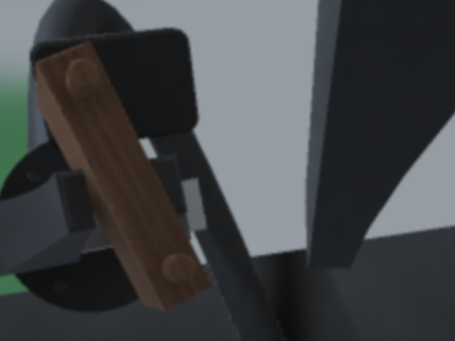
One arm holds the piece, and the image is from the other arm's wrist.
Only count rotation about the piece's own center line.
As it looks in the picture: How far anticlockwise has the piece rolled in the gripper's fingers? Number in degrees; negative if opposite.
16
